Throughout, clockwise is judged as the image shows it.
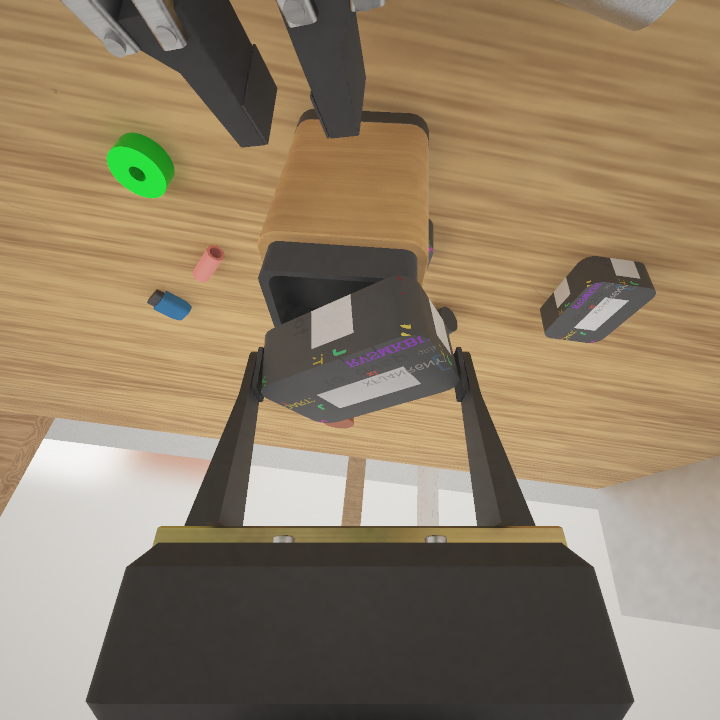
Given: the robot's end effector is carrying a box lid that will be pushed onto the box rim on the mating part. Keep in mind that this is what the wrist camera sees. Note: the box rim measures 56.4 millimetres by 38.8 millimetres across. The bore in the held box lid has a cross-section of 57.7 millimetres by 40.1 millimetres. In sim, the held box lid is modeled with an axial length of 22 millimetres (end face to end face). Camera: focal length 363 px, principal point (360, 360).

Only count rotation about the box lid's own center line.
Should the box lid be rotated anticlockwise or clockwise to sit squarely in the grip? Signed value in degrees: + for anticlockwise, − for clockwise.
-29
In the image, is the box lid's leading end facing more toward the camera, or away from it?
Away
